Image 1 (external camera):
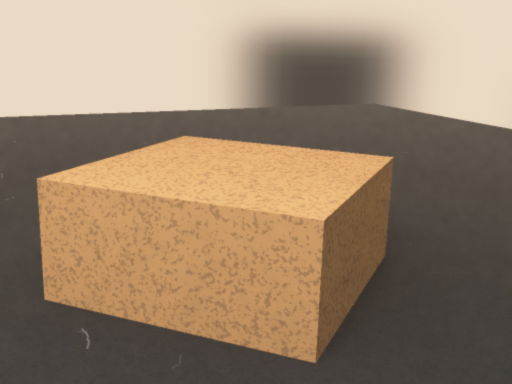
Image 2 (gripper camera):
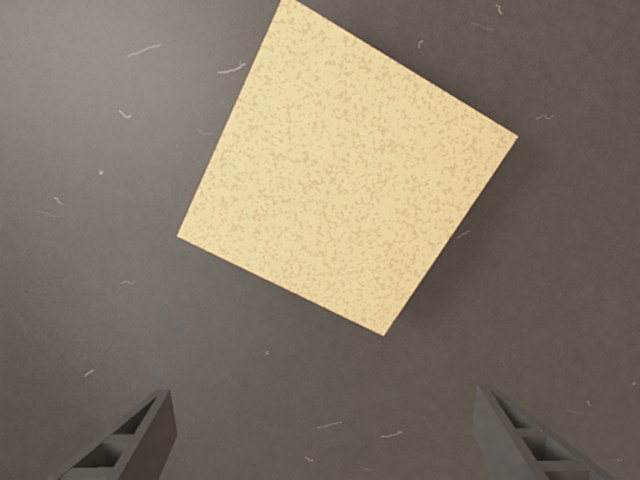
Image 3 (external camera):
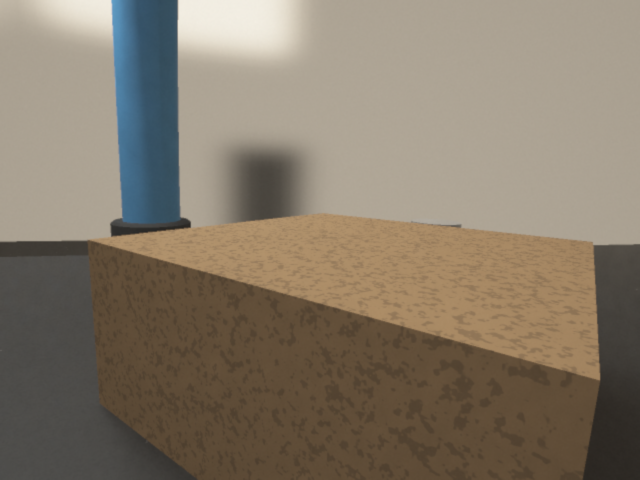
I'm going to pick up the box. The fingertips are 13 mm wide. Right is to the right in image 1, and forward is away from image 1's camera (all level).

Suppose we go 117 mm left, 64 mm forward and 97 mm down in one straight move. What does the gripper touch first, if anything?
Nothing
